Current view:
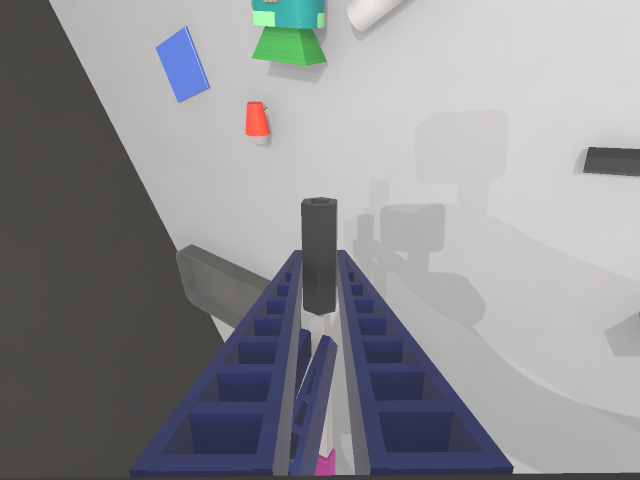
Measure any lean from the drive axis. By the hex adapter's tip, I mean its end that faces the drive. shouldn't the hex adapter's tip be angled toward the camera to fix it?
no
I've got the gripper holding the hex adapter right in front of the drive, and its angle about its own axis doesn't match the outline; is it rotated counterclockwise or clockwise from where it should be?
It's rotated 22° counterclockwise from where it should be.
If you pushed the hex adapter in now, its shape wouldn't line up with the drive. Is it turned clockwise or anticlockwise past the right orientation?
It's turned anticlockwise past it.
